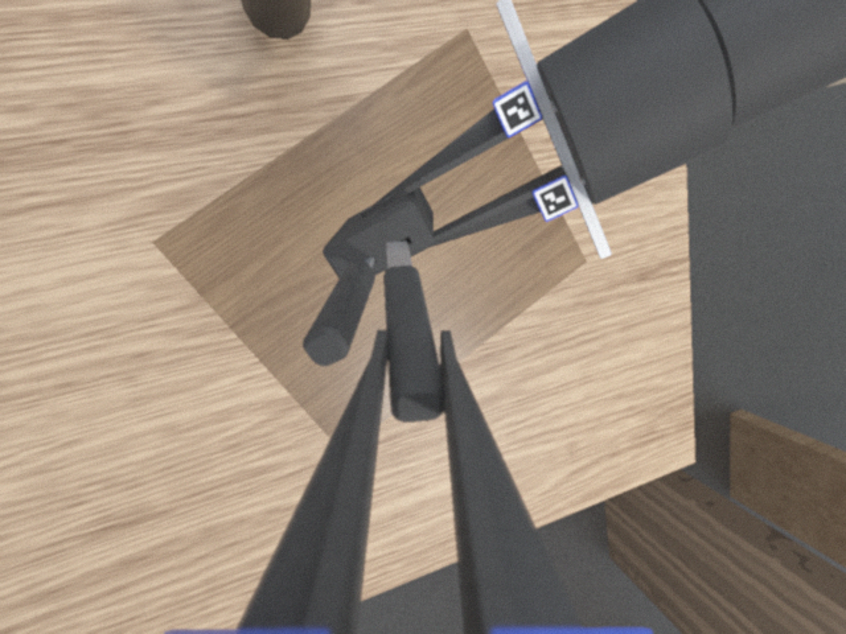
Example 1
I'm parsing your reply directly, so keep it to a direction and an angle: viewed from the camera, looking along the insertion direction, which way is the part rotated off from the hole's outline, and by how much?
clockwise 26°

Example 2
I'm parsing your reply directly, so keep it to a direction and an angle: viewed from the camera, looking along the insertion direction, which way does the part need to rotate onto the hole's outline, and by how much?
counterclockwise 26°

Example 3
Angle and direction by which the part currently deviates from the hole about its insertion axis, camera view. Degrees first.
26° clockwise

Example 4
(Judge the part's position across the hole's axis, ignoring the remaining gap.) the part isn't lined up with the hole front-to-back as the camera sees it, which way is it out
forward, toward the camera

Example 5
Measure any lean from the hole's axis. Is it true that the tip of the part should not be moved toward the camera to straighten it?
Yes

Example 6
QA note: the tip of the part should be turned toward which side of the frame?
Right

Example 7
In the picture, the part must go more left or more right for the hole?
More right

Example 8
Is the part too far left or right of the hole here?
left

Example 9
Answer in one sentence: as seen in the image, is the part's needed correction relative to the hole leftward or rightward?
Its needed correction is rightward.
